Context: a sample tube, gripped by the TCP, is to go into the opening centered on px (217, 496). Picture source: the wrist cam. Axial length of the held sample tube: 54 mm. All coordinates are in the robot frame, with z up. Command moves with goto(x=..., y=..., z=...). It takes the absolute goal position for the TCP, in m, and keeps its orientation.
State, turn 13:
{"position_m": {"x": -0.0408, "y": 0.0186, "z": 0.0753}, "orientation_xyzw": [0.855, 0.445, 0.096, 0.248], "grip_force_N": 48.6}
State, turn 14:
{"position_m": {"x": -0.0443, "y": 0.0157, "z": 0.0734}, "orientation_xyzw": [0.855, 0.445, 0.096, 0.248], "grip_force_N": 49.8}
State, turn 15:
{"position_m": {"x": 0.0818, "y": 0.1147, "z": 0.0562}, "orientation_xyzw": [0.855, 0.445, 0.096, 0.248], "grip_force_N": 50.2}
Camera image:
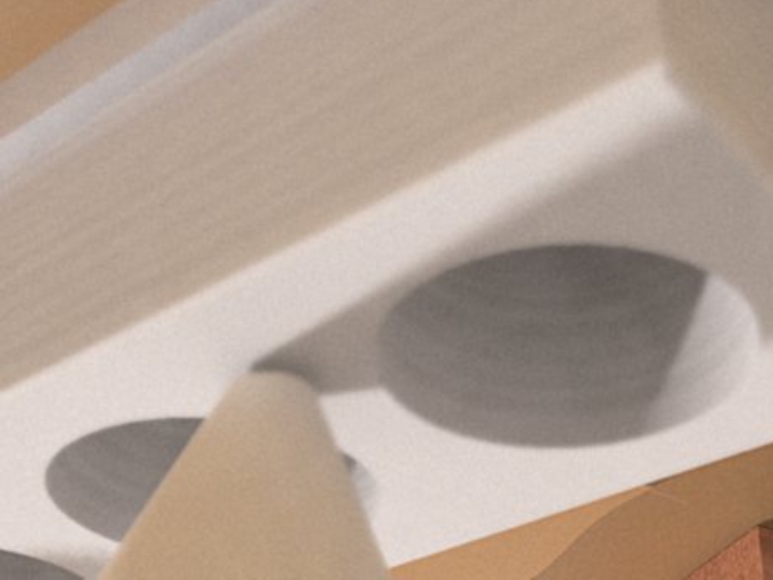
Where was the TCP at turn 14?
{"x": -0.0443, "y": 0.0157, "z": 0.0734}
